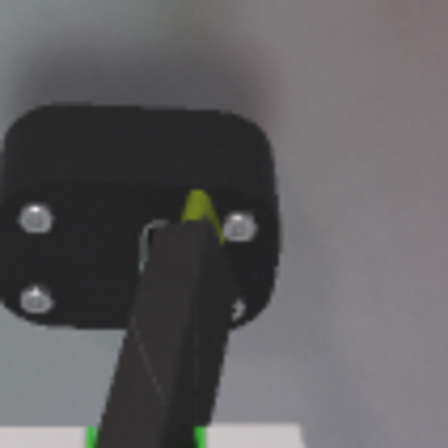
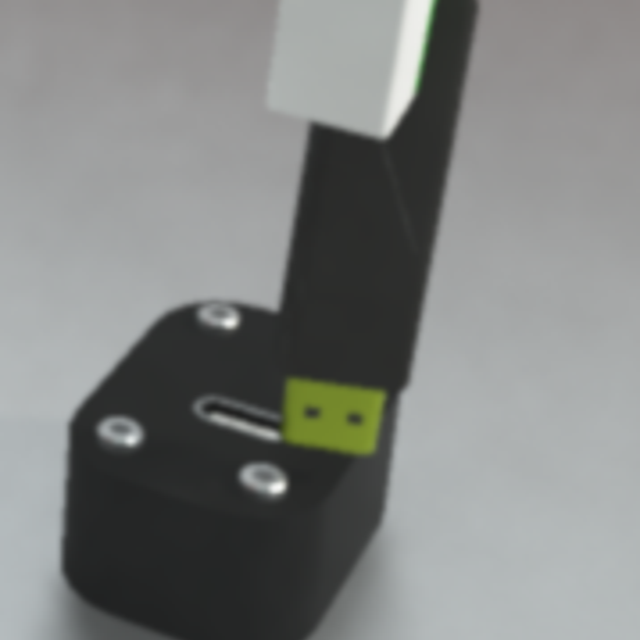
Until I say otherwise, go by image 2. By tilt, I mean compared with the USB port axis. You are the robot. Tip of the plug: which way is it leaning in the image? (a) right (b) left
b

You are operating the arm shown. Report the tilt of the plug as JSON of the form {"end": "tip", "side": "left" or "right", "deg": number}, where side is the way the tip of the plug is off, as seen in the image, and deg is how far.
{"end": "tip", "side": "left", "deg": 3.0}

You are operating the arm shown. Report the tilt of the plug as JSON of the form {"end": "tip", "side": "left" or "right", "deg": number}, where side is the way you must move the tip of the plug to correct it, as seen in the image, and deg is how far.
{"end": "tip", "side": "right", "deg": 3.0}

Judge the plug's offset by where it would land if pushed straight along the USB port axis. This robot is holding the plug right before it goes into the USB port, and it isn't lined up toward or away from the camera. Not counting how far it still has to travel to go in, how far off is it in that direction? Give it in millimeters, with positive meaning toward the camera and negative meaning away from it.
+7.4 mm

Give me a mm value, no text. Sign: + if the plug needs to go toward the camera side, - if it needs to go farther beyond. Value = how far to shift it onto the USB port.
-7.4

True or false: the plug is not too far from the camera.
True

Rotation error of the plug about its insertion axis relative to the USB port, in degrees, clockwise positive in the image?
-24.3

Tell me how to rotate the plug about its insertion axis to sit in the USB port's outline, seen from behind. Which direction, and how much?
Clockwise, 24.3 degrees

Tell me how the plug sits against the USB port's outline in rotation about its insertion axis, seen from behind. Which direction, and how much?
Counterclockwise, 24.3 degrees

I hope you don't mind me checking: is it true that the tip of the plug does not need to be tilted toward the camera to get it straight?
Yes

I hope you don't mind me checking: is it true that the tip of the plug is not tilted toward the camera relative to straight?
No

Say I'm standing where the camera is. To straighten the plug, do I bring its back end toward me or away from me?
Toward

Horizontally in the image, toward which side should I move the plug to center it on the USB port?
The left.

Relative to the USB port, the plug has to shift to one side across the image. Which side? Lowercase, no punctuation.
left

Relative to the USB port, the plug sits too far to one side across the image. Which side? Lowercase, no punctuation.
right
